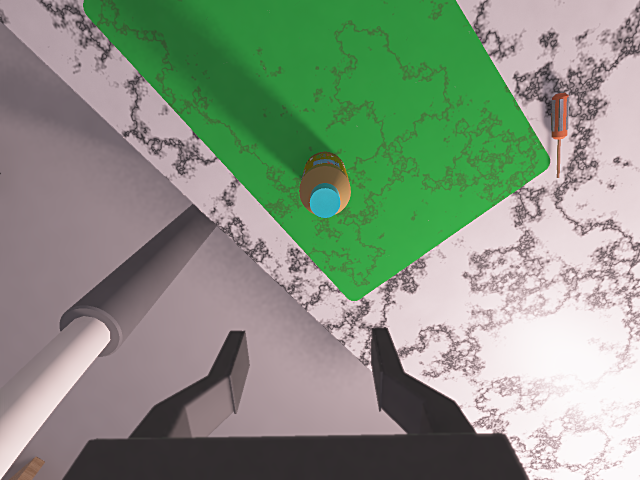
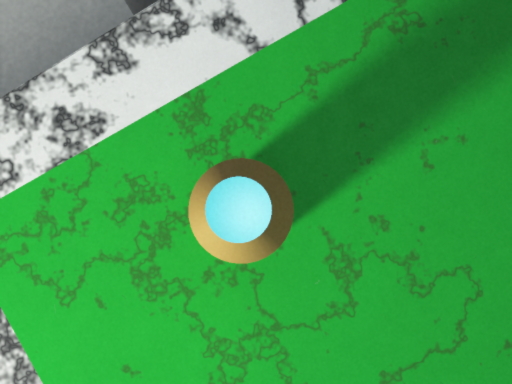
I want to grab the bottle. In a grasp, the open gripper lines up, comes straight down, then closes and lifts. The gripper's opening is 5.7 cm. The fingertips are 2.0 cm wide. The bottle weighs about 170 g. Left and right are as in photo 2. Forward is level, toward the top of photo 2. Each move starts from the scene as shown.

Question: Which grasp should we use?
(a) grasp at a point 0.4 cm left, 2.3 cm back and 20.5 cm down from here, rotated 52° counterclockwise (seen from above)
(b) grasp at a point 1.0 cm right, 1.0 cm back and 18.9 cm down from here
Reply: (b)

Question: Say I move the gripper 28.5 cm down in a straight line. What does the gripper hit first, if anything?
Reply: The bottle

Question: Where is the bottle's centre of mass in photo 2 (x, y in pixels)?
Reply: [242, 211]

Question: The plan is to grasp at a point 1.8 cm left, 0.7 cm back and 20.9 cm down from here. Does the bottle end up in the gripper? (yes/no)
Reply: no

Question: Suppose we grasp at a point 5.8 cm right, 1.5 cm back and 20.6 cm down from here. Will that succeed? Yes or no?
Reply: No

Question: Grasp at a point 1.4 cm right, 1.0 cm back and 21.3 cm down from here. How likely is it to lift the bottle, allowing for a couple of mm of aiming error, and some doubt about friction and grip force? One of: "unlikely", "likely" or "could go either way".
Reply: likely

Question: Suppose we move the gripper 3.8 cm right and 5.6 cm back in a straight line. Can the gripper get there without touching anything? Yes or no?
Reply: Yes

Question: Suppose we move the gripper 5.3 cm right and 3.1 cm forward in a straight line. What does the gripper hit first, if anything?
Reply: Nothing

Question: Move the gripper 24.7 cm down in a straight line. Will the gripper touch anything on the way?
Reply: Yes

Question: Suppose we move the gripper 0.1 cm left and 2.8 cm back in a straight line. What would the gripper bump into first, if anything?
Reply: Nothing
